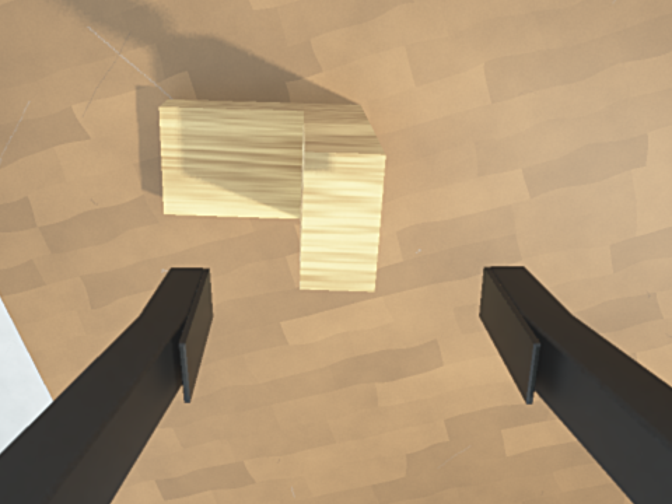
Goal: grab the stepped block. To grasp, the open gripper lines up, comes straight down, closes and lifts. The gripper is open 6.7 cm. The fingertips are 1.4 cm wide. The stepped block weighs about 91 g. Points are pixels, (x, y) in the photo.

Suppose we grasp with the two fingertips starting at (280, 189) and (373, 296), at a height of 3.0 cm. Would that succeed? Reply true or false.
false
